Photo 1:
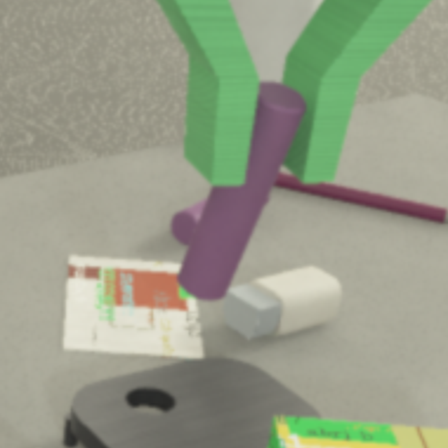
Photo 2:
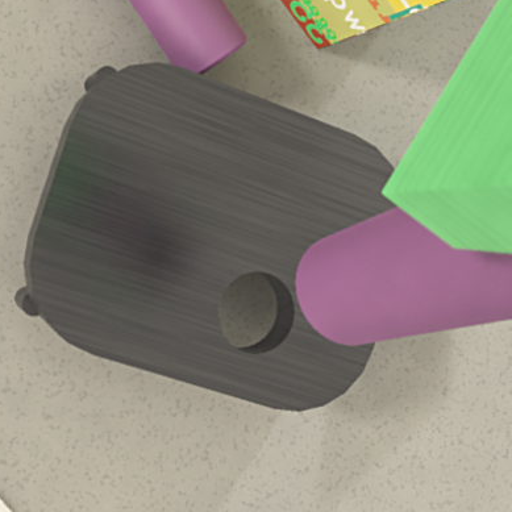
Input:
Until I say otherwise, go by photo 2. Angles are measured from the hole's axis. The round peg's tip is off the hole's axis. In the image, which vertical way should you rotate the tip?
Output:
Up
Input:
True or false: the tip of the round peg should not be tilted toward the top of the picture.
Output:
False
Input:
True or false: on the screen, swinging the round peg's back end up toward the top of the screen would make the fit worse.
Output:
True
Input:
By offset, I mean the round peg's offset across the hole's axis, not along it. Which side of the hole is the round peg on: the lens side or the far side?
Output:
the lens side
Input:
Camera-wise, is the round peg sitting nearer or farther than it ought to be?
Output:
nearer
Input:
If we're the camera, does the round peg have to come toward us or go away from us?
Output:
away from us
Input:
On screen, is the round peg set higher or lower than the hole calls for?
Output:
higher
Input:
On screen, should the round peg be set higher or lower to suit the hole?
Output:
lower
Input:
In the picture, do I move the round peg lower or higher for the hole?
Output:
Move it lower in the picture.
